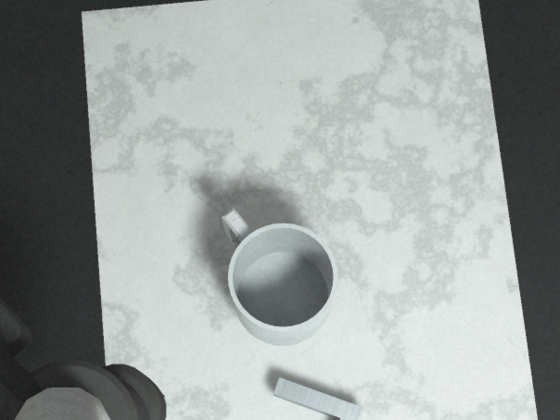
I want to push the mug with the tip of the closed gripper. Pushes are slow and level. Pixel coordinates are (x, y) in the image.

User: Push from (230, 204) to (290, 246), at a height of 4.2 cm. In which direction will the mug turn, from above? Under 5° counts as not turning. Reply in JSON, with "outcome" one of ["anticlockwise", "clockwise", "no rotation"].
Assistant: {"outcome": "clockwise"}
